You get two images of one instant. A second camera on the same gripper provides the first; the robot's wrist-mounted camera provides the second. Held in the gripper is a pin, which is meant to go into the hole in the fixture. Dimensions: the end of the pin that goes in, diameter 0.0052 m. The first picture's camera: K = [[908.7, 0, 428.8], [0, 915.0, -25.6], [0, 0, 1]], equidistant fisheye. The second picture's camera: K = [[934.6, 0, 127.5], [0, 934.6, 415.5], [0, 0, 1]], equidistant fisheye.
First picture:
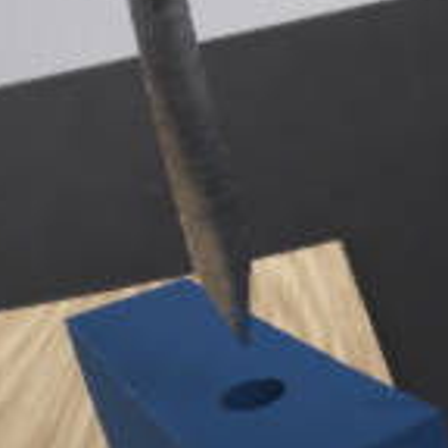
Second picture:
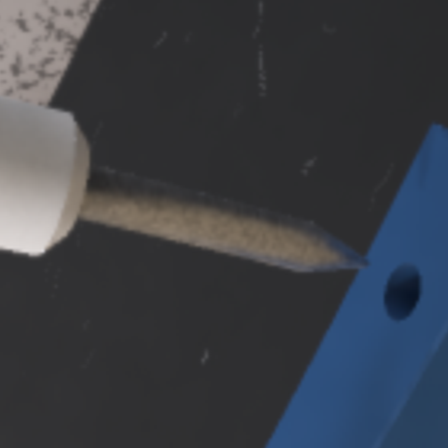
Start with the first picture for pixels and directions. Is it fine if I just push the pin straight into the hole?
No. Shift the pin 0.7 mm to the left and 1.8 mm further from the camera. Then slide it straight in.
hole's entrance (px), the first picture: (253, 394)
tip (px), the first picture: (246, 344)
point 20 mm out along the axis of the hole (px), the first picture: (195, 195)
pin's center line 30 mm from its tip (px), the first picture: (161, 19)
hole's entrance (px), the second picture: (402, 291)
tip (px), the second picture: (367, 264)
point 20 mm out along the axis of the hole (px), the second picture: (245, 250)
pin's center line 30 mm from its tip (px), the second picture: (103, 195)
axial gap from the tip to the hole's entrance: 5.8 mm
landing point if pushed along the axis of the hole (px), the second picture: (409, 276)
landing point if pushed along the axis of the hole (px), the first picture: (263, 400)
